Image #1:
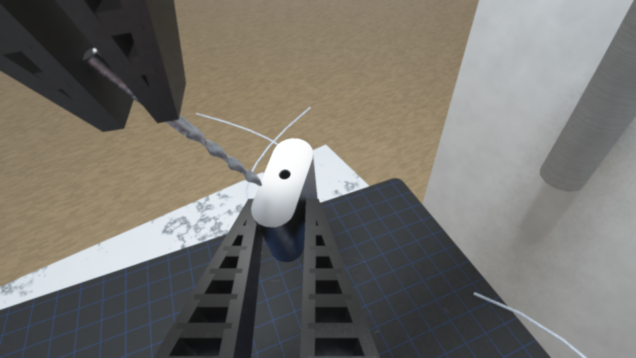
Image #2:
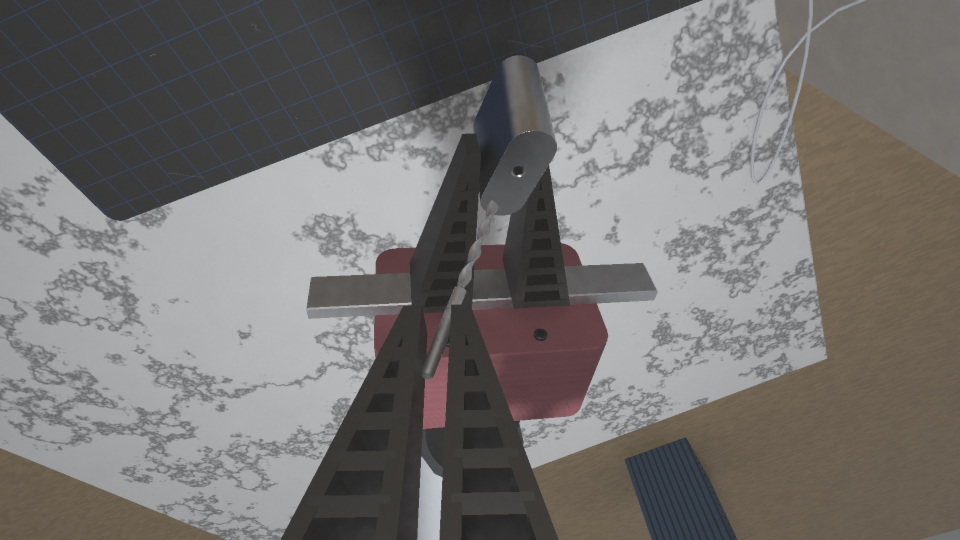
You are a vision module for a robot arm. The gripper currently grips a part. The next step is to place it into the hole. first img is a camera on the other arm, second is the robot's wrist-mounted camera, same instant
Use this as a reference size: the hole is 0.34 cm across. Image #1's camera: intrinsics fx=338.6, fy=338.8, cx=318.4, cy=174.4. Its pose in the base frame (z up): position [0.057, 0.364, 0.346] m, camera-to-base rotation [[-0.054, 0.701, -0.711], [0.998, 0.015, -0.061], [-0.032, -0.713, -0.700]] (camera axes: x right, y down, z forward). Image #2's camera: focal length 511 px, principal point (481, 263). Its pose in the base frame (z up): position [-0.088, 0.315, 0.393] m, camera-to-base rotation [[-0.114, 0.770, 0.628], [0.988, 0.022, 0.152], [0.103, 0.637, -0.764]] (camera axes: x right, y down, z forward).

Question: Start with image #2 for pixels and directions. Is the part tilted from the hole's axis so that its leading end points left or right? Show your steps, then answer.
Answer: Leading end at (494, 203)
50 mm back along its center line: (431, 363)
If it were straight, that would be at (514, 370)
The difference has a component of 81.7 px left
At about 4.46 px/mm, that's 81.7 / 4.46 = 18.3 mm
Its back end leans asin(18.3 / 50) = 21° that way, so its leading end points right
Answer: Right
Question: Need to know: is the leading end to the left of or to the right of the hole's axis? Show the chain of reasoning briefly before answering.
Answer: Leading end at (494, 203), hole at (518, 171)
Gap along the axis ≈ 6.0 mm
Pushed straight in, it lands at (492, 188)
Its miss has a component of 28.3 px left
Scale that way ≈ 3.57 px/mm
Offset = 28.3 / 3.57 = 7.9 mm
Answer: Left
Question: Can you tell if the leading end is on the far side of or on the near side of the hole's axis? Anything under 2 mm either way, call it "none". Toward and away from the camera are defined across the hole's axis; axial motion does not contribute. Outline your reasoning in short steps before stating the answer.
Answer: Image #2: leading end at (494, 203), hole at (518, 171)
Image #1: leading end at (258, 183), hole at (284, 174)
Let g be the gap along the axis, d the offset away from image #2's camera, and s the offset to the right in image #2
s ≈ -7.9 mm
In image #2 it looks 7.5 mm out along the axis: 0.7 g + 0.72 d + 0.03 s = 7.5
In image #1 it looks -0.7 mm out along the axis: 0.54 g - 0.84 d - 0.02 s = -0.7
Solving: g = 6.0 mm, d = 4.9 mm
Answer: Far side
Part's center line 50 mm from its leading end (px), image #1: (105, 67)
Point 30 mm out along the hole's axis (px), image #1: (268, 110)
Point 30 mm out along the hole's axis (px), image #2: (533, 258)
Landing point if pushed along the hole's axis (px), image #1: (262, 192)
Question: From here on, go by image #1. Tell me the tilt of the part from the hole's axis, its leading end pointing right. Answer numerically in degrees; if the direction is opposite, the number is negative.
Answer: 21
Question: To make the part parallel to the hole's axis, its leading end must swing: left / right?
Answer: Left
